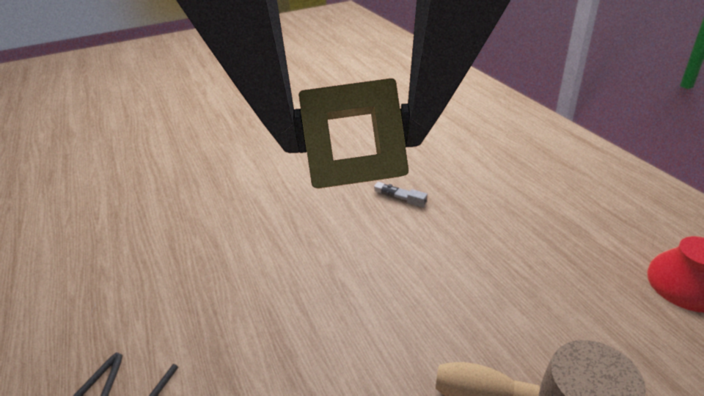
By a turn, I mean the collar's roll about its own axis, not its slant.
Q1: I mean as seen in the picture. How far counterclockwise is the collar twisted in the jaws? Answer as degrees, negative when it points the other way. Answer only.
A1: 5
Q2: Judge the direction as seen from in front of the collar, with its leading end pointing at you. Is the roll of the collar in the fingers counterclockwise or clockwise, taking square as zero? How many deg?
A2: Clockwise, 5°
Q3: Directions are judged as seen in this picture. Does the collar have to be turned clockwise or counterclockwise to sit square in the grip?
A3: Clockwise
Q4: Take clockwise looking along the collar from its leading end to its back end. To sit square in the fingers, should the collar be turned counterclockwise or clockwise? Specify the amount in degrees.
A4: Counterclockwise, 5°
